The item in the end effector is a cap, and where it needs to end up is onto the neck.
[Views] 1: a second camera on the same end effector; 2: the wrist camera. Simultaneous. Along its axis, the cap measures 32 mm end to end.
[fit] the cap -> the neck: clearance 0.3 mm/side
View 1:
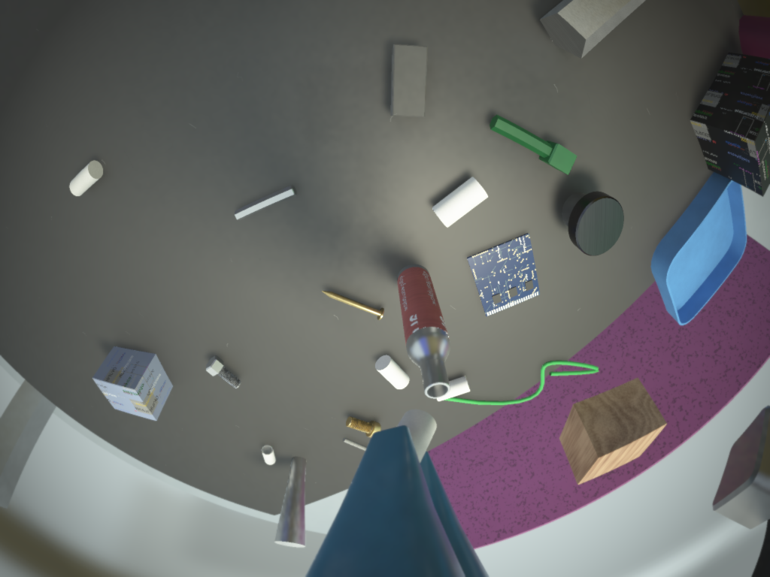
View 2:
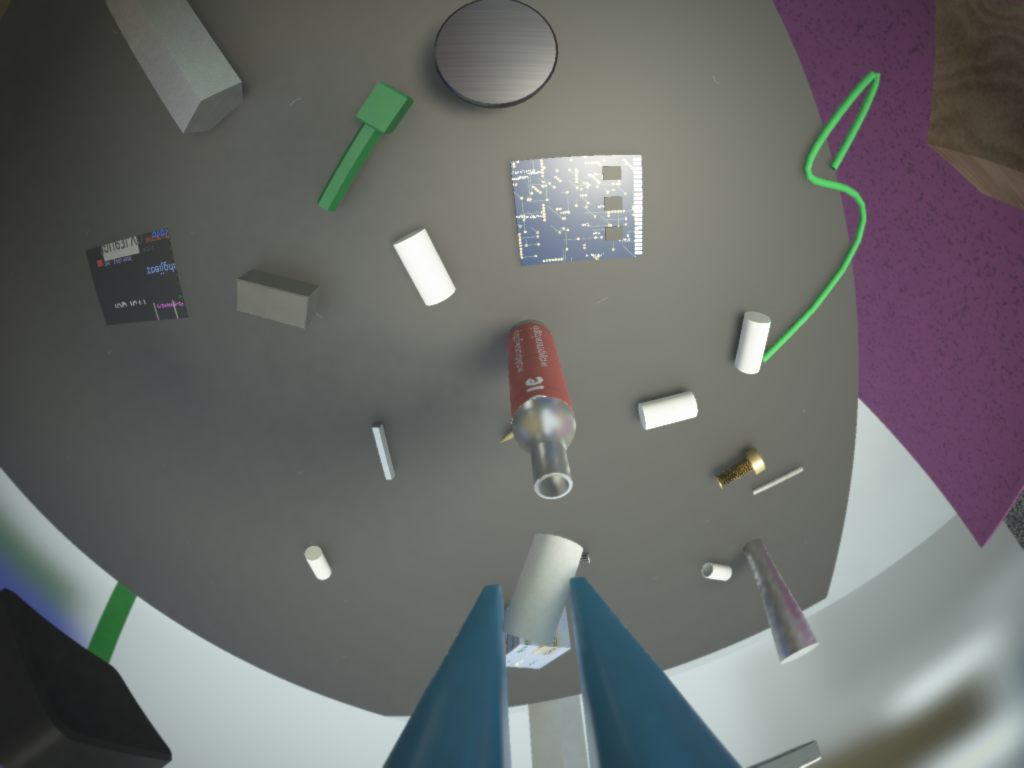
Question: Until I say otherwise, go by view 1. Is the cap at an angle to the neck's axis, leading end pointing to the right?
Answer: yes

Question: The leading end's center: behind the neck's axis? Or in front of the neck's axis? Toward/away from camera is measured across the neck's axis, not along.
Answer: behind

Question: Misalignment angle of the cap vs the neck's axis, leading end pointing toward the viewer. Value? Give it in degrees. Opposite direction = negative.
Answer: -21

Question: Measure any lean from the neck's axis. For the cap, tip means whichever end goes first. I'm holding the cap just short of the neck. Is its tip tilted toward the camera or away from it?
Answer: Away from the camera.

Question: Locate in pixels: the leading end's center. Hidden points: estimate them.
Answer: (419, 422)

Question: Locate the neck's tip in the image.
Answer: (437, 391)

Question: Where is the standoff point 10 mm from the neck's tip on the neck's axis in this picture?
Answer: (441, 408)

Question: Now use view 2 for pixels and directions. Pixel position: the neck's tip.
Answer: (553, 487)

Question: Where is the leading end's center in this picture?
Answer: (558, 542)

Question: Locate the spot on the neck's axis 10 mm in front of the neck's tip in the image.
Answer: (557, 511)

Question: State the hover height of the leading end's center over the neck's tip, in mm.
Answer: 14 mm

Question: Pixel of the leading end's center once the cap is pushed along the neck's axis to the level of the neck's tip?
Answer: (553, 507)

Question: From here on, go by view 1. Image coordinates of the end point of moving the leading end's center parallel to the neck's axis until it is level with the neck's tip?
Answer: (416, 397)

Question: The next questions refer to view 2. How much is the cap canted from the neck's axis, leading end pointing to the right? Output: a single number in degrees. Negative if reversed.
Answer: 25

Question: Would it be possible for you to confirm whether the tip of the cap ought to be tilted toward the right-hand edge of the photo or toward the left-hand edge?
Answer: It ought to be tilted toward the left-hand edge.

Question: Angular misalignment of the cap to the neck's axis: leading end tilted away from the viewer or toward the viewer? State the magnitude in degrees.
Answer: toward, 18 deg
